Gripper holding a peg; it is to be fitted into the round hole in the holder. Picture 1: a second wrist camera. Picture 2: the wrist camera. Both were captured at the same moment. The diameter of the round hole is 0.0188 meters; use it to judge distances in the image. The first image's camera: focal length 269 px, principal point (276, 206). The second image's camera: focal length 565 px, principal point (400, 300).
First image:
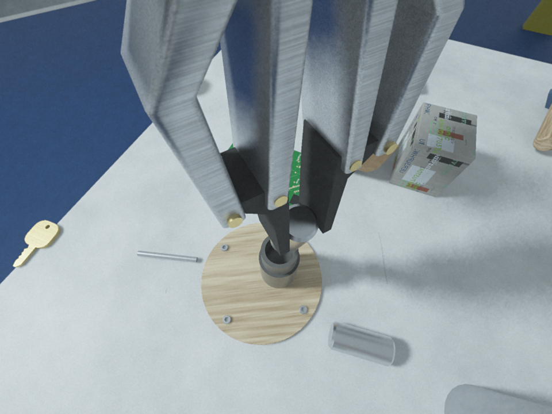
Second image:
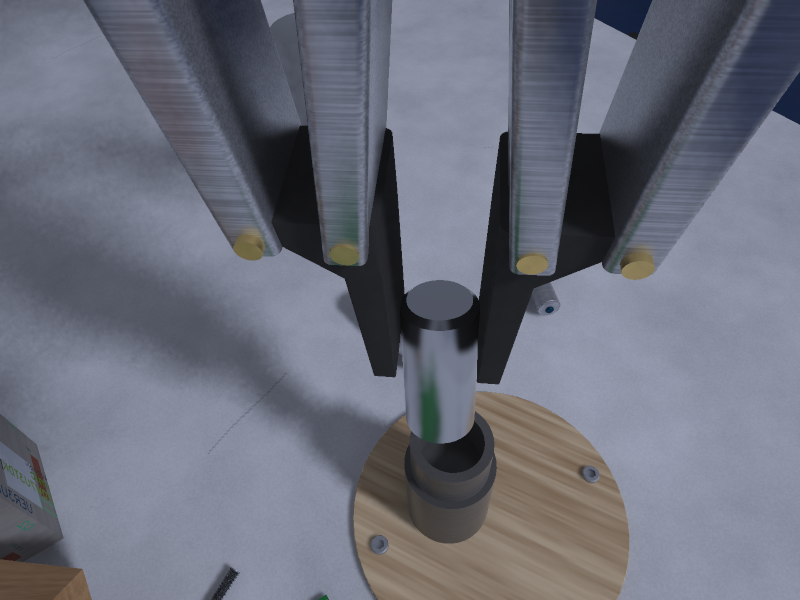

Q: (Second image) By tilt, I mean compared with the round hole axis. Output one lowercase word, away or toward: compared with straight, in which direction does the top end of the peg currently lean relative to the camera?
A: away

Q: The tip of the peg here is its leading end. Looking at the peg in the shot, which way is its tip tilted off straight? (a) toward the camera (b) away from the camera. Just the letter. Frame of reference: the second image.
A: a

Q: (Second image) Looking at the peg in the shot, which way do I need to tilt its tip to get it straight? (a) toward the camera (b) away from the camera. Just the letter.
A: b

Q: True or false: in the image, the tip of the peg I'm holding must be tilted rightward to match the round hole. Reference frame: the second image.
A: False

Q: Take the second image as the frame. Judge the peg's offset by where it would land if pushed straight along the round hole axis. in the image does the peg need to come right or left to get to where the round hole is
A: right

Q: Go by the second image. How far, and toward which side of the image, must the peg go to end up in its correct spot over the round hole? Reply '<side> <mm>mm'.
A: right 3.6mm
